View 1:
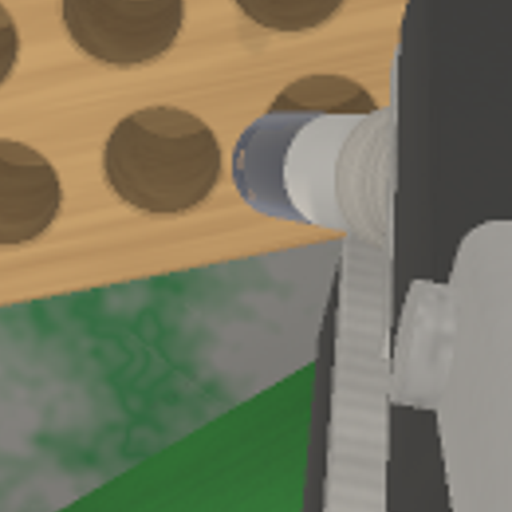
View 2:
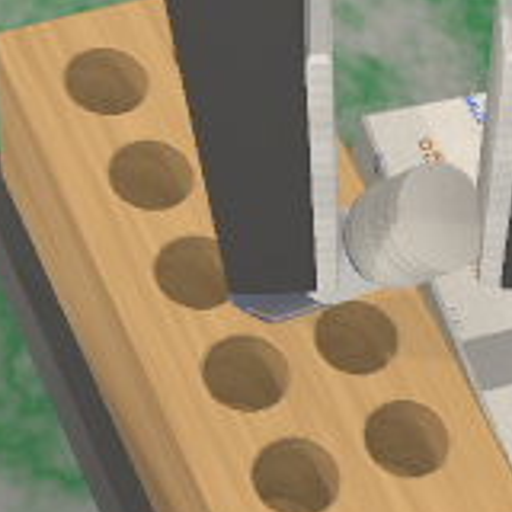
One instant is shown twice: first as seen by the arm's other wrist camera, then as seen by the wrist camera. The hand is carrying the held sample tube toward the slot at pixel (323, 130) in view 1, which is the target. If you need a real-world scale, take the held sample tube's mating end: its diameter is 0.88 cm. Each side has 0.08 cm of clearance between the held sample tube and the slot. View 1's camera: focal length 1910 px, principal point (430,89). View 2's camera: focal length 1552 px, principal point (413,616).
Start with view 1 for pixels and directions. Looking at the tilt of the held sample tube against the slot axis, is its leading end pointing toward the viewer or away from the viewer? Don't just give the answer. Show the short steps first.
Leading end at (249,160)
20 mm back along its center line: (337,171)
If it were straight, that would be at (245,264)
The difference has a component of 78.9 px toward the viewer
At about 11.8 px/mm, that's 78.9 / 11.8 = 6.7 mm
Its back end leans asin(6.7 / 20) = 20° that way, so its leading end points away from the viewer
Answer: away
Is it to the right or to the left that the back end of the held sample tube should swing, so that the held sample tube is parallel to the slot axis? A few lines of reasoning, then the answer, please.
Leading end at (249,160)
20 mm back along its center line: (337,171)
If it were straight, that would be at (245,264)
The difference has a component of 92.0 px to the right
At about 13.04 px/mm, that's 92.0 / 13.04 = 7.1 mm
Its back end leans asin(7.1 / 20) = 21° that way, so its leading end points to the left
Answer: left
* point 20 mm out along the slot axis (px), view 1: (328,226)
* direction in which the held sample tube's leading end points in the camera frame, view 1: [-0.42, -0.01, 0.91]
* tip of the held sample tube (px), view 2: (237,298)
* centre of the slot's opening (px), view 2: (246,371)
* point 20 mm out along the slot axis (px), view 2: (264,281)
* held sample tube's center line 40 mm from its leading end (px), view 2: (434,219)
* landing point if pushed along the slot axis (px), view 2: (232,324)
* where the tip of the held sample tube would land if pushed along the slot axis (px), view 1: (251,134)
